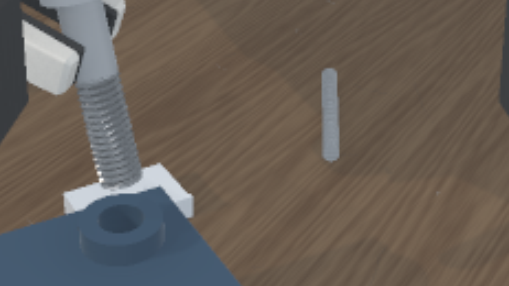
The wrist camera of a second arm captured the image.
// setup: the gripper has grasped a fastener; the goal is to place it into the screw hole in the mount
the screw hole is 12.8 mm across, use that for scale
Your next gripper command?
Swing the fastener's top 9° right and 10° closer to the camera, pivoting on its tip. Shift the fastener 0.8 mm left and 1.4 mm farther from the camera. Then push it straight in.
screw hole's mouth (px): x=120, y=218
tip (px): x=121, y=180
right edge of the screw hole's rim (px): x=144, y=216
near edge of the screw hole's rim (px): x=121, y=233
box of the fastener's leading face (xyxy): [100, 170, 142, 190]
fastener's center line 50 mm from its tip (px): x=79, y=3
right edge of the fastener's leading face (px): x=142, y=175
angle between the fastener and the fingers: 55°
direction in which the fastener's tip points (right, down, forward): [0.17, 0.93, 0.31]
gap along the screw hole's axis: 13.8 mm
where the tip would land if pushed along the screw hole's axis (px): x=124, y=221
